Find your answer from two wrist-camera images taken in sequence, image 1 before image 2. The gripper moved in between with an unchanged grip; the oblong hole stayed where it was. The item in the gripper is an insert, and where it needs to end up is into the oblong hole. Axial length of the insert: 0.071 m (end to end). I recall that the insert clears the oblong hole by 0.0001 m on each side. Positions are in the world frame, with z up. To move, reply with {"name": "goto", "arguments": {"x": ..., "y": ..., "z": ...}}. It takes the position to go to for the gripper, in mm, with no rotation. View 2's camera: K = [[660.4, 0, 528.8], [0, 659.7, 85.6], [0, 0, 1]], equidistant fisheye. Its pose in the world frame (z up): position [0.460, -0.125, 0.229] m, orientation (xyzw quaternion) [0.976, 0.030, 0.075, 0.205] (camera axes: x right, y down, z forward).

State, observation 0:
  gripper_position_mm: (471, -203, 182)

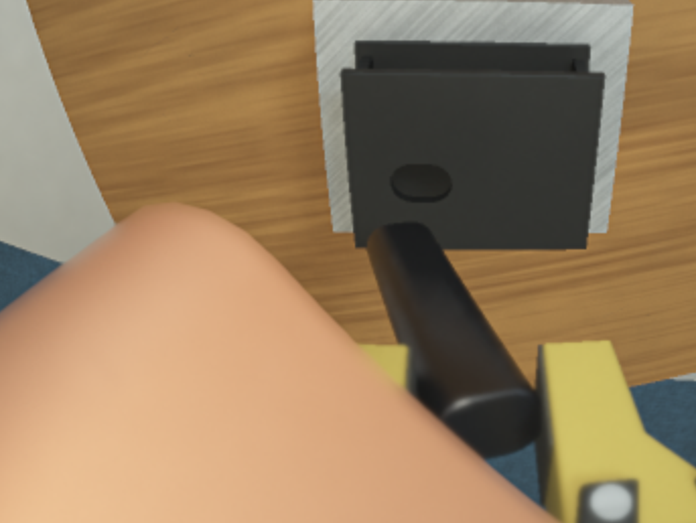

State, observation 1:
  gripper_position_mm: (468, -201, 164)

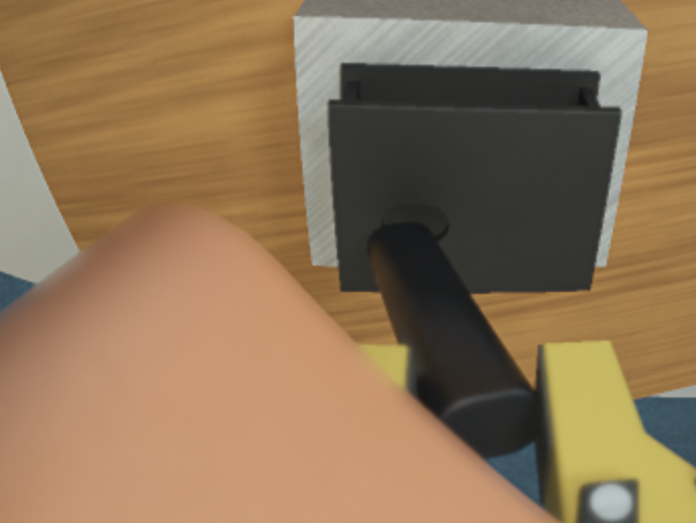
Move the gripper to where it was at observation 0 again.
{"name": "goto", "arguments": {"x": 471, "y": -203, "z": 182}}
